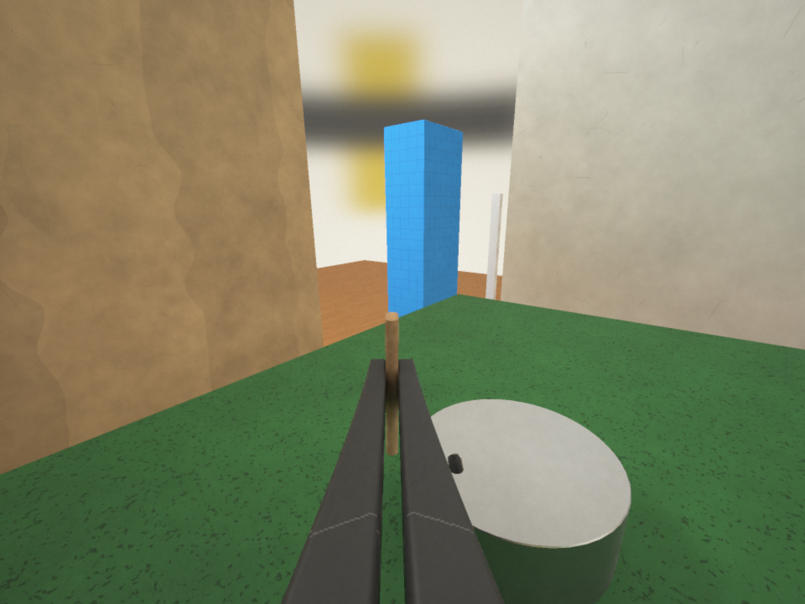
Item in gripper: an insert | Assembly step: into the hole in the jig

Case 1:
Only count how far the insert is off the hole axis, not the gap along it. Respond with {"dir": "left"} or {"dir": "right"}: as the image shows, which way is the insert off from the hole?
{"dir": "left"}
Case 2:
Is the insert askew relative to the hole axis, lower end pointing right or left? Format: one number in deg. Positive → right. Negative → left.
-1.1
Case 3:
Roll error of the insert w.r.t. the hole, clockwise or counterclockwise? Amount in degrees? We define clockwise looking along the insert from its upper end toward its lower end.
3.1 degrees counterclockwise
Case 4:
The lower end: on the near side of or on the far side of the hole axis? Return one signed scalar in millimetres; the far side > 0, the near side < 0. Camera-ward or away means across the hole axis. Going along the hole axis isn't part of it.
3.9
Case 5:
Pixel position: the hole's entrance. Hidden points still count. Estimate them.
(455, 463)
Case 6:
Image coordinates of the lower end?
(392, 446)
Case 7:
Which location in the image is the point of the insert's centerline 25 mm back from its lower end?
(392, 387)
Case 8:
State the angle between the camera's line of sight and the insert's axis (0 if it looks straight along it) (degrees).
51.8
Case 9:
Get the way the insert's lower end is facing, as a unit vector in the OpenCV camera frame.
[-0.01, 0.96, 0.29]
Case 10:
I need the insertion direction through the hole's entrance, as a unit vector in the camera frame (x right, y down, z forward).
[0.01, 0.95, 0.30]
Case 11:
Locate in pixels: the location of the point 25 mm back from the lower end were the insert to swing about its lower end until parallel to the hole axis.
(390, 387)
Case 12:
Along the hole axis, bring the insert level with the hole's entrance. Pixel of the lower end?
(392, 453)
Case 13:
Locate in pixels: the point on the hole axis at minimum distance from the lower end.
(455, 455)
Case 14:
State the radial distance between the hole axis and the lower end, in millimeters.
23.6
